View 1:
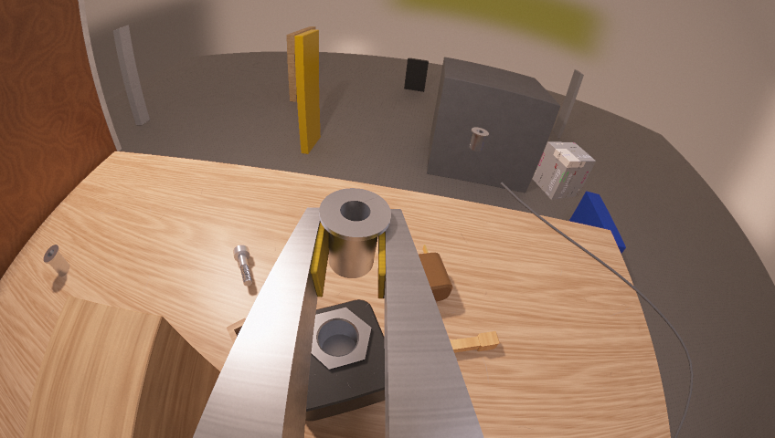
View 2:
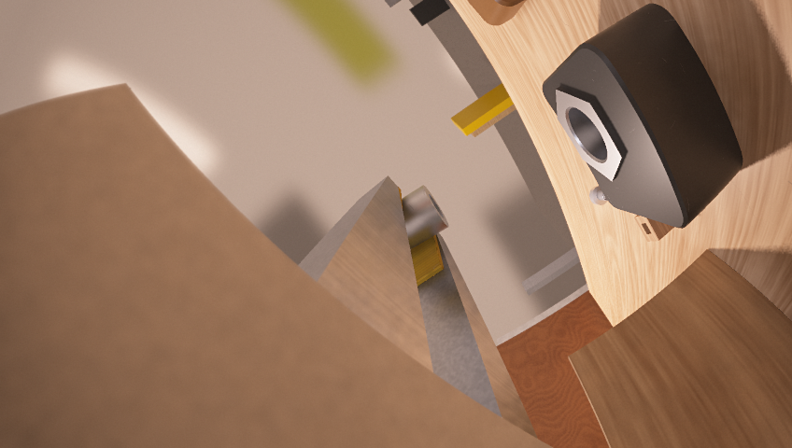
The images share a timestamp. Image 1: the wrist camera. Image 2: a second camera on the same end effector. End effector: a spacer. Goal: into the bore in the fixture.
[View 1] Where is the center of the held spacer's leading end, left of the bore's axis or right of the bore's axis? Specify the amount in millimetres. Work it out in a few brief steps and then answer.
Leading end at (351, 259), bore at (337, 336)
Gap along the axis ≈ 67.1 mm
Pushed straight in, it lands at (352, 326)
Its miss has a component of 15.4 px right
Scale that way ≈ 1.64 px/mm
Offset = 15.4 / 1.64 = 9.4 mm
Answer: right, 9.4 mm
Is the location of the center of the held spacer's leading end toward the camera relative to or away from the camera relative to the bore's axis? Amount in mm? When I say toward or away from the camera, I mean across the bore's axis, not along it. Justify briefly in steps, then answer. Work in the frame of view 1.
View 1: leading end at (351, 259), bore at (337, 336)
View 2: leading end at (436, 205), bore at (586, 135)
Let g be the gap along the axis, d the offset away from view 1's camera, and s the offset to the right in view 1
s ≈ 9.4 mm
In view 1 it looks 32.5 mm out along the axis: 0.41 g + 0.91 d - 0.06 s = 32.5
In view 2 it looks 62.7 mm out along the axis: 0.92 g + 0.36 d - 0.14 s = 62.7
Solving: g = 67.2 mm, d = 6.1 mm
Answer: away, 6.1 mm
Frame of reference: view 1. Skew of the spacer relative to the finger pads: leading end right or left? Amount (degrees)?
left, 6 deg
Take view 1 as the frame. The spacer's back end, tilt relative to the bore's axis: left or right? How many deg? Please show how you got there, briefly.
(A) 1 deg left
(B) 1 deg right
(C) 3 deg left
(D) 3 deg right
Leading end at (351, 259)
20 mm back along its center line: (353, 228)
If it were straight, that would be at (351, 228)
The difference has a component of 2.8 px right
At about 2.56 px/mm, that's 2.8 / 2.56 = 1.1 mm
Its back end leans asin(1.1 / 20) = 3° that way, so its leading end points left
Answer: D
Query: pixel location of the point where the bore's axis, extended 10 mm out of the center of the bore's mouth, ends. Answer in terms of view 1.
(336, 329)
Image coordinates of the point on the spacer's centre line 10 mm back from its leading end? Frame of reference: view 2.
(415, 218)
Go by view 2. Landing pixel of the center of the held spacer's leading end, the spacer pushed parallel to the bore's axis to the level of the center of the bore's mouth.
(568, 114)
